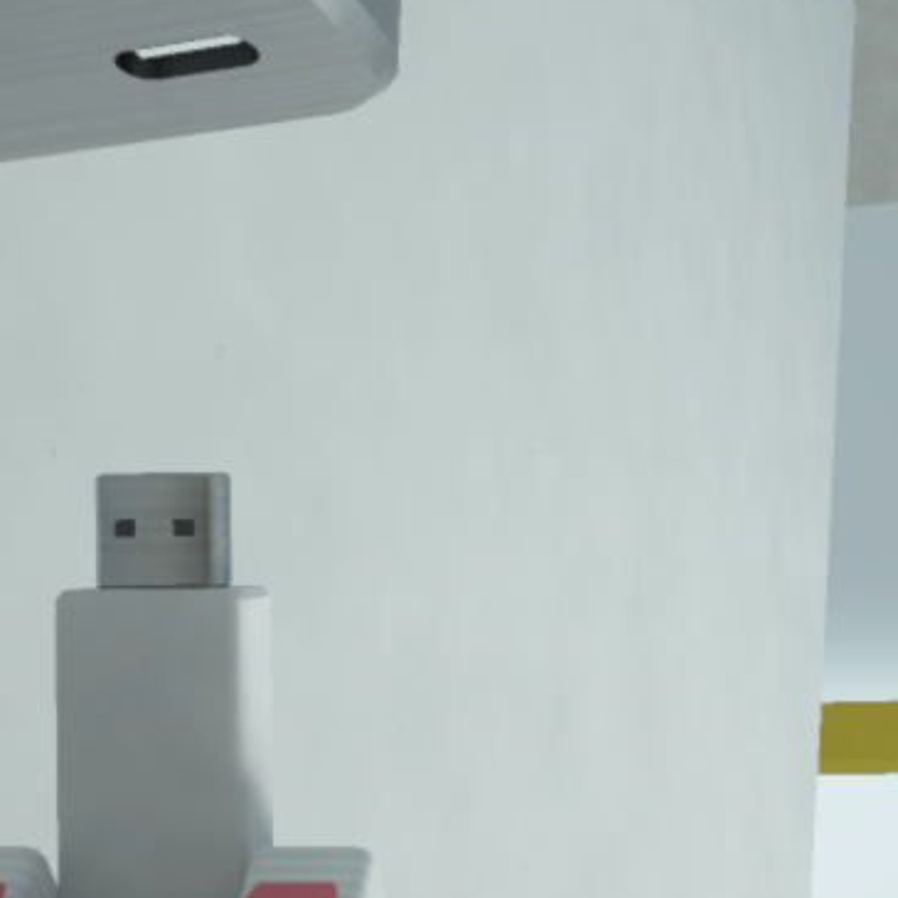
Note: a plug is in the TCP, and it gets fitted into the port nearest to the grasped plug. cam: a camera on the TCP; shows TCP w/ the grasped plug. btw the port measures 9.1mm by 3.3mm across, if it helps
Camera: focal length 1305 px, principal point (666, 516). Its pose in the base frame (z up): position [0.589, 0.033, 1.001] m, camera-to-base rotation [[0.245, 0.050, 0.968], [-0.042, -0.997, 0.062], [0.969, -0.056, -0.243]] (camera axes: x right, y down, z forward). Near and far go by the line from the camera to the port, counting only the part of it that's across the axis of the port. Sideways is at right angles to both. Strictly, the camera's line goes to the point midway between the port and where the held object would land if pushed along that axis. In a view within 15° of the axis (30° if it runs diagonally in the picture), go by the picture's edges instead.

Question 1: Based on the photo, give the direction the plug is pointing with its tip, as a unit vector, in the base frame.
[-0.05, 1.00, 0.04]
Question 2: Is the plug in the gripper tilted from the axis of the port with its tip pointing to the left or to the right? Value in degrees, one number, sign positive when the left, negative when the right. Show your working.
Tip at (163, 473)
20 mm back along its center line: (166, 801)
If it were straight, that would be at (137, 809)
The difference has a component of 29.6 px to the right
At about 18.06 px/mm, that's 29.6 / 18.06 = 1.6 mm
Its tail end leans asin(1.6 / 20) = 5° that way, so its tip points to the left
=> 5
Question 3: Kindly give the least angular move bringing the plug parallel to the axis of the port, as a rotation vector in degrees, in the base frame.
[-2, 0, -11]
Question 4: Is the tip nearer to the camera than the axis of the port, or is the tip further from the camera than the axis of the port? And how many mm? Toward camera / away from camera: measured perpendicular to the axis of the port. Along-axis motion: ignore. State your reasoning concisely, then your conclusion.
Tip at (163, 473), port at (186, 58)
Gap along the axis ≈ 23.1 mm
Pushed straight in, it lands at (189, 125)
Its miss has a component of 65.7 px further from the camera
Scale that way ≈ 7.93 px/mm
Offset = 65.7 / 7.93 = 8.3 mm
=> 8.3 mm further
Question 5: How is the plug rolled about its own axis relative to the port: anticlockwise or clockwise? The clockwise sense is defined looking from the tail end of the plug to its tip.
Clockwise
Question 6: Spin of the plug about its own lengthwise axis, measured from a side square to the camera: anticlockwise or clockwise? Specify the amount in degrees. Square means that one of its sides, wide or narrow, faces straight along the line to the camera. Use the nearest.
25 deg anticlockwise
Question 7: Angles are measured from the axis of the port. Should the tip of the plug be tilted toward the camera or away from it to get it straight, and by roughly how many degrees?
Away from the camera, 11°
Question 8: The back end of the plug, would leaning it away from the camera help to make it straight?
No
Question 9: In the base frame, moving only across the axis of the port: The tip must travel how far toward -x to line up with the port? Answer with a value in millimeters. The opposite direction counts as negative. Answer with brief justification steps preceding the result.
Move to the right ≈ -0.5 mm, along [0.58, -0.09, 0.81]
Move further from the camera ≈ -8.3 mm, along [0.80, -0.12, -0.59]
x: -0.5 × 0.58 + -8.3 × 0.8 = -6.9 mm
=> 6.9
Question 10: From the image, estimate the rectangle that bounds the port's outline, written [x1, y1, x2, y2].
[114, 35, 259, 80]
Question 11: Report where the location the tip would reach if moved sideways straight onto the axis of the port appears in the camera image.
(157, 439)
